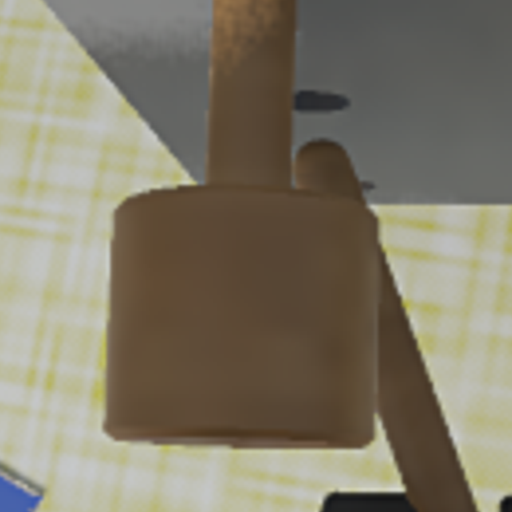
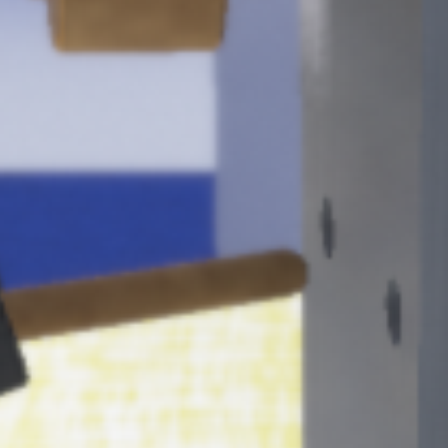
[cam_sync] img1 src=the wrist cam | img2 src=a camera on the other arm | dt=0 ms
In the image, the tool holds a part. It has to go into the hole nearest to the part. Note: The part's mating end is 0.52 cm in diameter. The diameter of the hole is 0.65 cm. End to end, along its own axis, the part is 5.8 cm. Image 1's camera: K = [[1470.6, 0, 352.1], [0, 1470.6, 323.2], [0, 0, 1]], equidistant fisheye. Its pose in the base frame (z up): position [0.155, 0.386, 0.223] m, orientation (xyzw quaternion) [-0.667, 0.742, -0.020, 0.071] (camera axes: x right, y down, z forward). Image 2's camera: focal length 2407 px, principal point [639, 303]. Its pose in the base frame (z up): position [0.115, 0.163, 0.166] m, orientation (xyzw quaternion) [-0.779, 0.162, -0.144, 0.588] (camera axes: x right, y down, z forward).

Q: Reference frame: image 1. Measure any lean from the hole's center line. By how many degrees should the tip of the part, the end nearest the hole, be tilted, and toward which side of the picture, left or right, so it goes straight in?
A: 21° to the right
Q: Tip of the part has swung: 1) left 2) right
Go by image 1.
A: 1
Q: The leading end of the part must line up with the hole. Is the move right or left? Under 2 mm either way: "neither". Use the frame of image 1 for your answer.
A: neither
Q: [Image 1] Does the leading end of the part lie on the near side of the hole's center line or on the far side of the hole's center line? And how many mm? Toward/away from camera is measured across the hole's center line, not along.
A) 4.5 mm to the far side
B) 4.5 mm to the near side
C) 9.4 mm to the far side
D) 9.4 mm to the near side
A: A
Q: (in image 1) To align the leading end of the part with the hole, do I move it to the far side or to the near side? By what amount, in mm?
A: Near side, 4.5 mm
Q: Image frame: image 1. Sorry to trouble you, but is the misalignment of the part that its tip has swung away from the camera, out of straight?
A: Yes
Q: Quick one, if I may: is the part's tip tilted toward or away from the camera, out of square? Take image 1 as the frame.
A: Away
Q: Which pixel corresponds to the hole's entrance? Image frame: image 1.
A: [311, 102]
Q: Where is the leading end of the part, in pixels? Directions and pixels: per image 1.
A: [311, 142]
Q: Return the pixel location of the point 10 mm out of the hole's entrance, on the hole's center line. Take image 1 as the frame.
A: [308, 220]
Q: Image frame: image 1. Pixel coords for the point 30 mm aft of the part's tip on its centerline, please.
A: [432, 474]
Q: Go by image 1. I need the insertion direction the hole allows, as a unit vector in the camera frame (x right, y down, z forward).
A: [0.02, -0.99, 0.12]
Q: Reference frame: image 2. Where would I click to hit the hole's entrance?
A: [327, 227]
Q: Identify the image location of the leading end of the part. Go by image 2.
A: [304, 269]
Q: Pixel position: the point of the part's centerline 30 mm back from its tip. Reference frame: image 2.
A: [35, 313]
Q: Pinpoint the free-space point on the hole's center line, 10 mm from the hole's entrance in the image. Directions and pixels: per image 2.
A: [230, 231]
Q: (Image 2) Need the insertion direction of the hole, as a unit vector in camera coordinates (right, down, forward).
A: [0.95, -0.05, 0.30]
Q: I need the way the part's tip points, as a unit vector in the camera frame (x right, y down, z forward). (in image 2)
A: [0.78, -0.15, 0.61]
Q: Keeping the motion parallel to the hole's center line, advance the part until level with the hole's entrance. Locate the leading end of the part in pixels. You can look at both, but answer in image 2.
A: [326, 268]
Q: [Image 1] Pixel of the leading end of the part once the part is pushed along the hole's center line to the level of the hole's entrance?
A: [312, 116]
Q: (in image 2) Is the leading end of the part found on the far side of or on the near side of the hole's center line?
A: Far side
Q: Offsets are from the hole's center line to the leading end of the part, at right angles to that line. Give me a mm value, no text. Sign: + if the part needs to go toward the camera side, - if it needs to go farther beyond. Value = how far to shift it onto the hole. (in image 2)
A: 1.5
